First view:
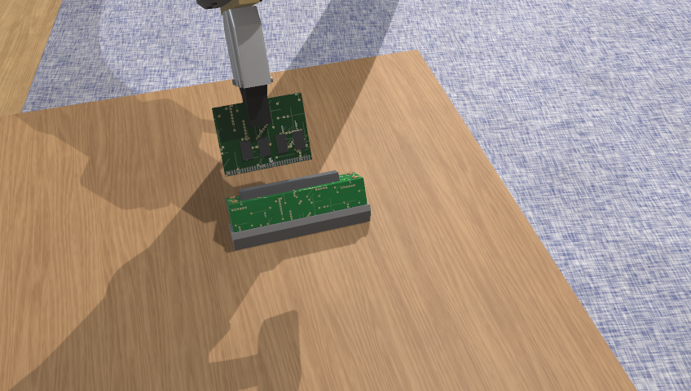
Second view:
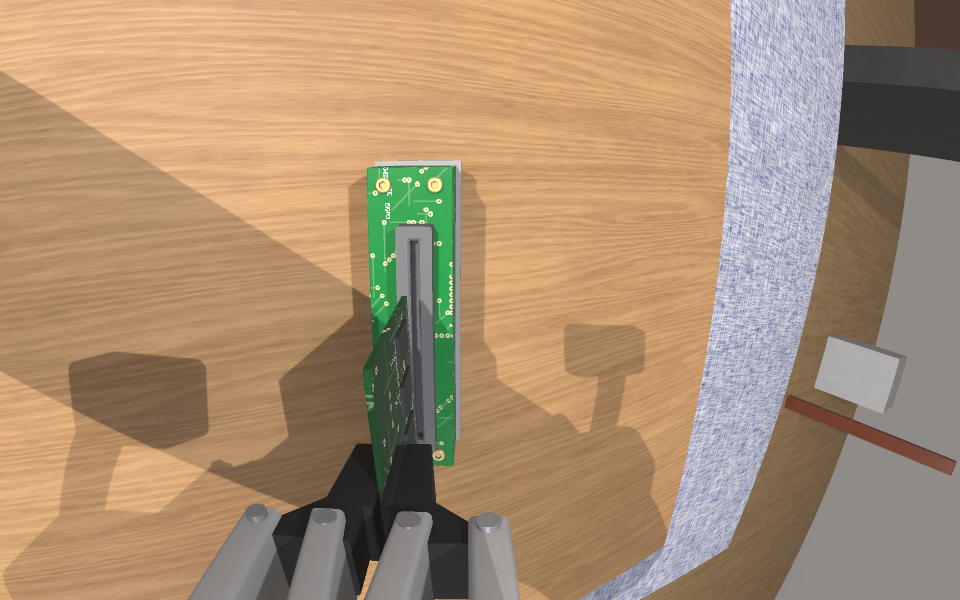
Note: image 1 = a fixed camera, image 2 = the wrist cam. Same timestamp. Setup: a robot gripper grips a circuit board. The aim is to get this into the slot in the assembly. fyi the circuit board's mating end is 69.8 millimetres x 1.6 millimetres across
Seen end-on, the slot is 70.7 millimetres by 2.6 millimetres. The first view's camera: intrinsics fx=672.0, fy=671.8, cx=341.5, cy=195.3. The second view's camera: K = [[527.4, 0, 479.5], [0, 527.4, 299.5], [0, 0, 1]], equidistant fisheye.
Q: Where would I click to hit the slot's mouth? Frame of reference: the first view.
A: (288, 180)
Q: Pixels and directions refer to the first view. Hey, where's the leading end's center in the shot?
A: (269, 167)
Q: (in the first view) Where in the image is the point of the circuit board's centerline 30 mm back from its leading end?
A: (262, 130)
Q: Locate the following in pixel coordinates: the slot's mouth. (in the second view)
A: (415, 348)
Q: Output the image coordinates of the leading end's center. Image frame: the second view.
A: (412, 403)
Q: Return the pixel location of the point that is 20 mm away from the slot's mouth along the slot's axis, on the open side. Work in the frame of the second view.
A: (407, 373)
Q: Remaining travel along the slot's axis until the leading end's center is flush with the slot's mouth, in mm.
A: 13 mm
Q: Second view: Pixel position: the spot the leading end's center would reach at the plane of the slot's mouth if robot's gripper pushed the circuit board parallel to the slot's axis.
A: (417, 385)
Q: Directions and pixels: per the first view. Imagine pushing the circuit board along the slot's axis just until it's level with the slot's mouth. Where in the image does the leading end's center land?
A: (272, 184)
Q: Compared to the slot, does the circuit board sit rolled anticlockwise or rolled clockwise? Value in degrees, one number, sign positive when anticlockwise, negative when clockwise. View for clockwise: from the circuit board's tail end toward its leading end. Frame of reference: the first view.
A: 2.1
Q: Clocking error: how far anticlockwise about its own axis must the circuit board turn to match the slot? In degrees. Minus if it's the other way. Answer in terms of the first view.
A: -2.1
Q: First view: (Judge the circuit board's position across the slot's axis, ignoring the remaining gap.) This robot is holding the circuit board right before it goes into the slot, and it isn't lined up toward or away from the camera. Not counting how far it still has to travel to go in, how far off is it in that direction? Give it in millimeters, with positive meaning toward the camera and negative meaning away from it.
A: +2 mm
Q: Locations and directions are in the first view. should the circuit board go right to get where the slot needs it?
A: yes
